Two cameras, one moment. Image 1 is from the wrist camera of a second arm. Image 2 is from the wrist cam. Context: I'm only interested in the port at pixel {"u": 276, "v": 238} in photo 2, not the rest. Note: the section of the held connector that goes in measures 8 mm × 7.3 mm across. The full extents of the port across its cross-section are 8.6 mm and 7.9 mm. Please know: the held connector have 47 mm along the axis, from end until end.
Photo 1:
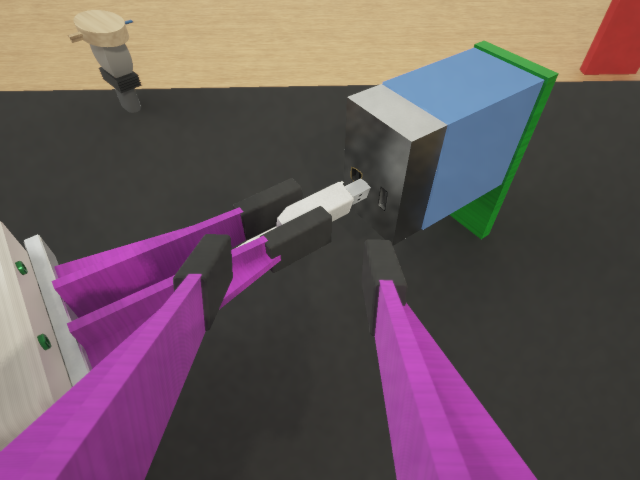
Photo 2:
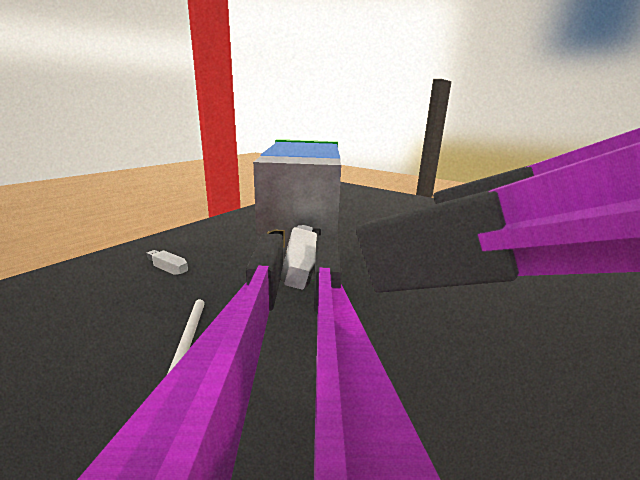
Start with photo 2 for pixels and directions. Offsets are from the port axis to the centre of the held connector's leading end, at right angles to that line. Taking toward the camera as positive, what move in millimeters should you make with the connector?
-10 mm
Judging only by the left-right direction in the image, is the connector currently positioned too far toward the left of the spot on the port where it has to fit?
No
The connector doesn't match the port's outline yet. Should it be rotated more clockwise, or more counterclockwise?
It should be rotated more counterclockwise.
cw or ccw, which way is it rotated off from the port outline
cw
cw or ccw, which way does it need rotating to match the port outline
ccw
